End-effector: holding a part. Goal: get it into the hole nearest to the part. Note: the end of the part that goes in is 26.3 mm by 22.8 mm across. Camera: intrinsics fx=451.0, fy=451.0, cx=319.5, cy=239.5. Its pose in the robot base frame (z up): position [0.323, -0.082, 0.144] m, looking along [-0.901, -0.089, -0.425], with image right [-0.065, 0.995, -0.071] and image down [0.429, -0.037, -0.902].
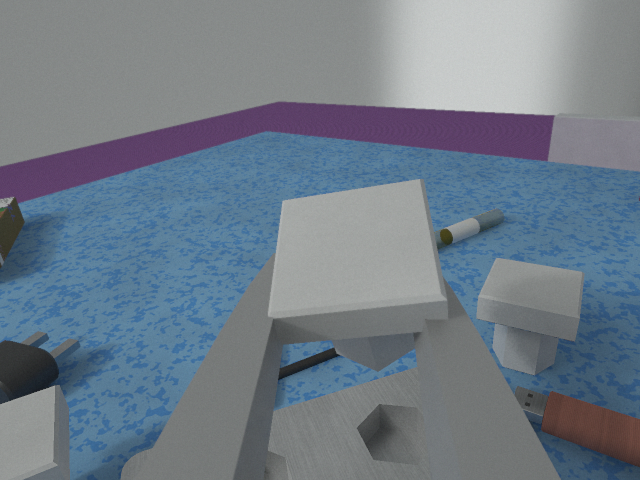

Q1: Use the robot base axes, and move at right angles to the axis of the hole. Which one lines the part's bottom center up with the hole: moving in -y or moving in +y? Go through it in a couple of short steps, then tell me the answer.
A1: Move right ≈ 6.0 mm, along [0.06, 1.00, 0.00]
Move away from the camera ≈ 1.4 mm, along [-1.00, 0.06, 0.00]
y: 6.0 × 1.0 + 1.4 × 0.06 = 6.1 mm
=> +y
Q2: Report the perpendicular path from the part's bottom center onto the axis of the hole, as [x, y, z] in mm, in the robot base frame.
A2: [-1.0, 6.1, 0.0]
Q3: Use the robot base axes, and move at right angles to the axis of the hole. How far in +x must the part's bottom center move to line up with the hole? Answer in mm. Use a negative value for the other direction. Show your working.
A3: Move right ≈ 6.0 mm, along [0.06, 1.00, 0.00]
Move away from the camera ≈ 1.4 mm, along [-1.00, 0.06, 0.00]
x: 6.0 × 0.06 + 1.4 × -1.0 = -1.0 mm
=> -1.0
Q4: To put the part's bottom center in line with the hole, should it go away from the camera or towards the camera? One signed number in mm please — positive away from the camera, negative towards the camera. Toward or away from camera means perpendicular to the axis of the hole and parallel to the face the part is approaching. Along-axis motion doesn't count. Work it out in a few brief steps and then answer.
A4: Bottom at (376, 331), hole at (396, 432)
Gap along the axis ≈ 41.7 mm
Pushed straight in, it lands at (378, 434)
Its miss has a component of 3.3 px towards the camera
Scale that way ≈ 2.46 px/mm
Offset = 3.3 / 2.46 = 1.3 mm
=> 1.3
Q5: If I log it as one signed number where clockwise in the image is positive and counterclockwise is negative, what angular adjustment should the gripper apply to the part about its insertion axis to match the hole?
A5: -24°
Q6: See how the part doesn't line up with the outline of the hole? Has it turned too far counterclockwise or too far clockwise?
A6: clockwise
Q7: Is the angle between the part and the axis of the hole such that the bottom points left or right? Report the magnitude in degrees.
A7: Right, 7°
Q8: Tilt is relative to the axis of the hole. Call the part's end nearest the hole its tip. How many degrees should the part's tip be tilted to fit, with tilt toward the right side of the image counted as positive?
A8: -7°
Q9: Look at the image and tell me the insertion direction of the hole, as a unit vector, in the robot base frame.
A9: [0.00, 0.00, -1.00]
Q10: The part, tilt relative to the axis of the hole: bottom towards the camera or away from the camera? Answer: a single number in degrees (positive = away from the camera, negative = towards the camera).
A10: 22
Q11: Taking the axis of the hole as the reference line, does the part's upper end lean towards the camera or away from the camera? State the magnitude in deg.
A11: Towards, 22°
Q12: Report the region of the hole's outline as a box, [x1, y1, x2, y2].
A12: [358, 404, 436, 464]
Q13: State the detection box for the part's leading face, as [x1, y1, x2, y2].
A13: [341, 300, 413, 367]
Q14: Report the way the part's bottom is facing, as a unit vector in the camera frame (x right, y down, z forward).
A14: [0.23, 0.67, 0.71]
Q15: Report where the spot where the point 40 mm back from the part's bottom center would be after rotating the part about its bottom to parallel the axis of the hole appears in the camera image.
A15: (373, 203)
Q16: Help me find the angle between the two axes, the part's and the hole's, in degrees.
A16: 23°
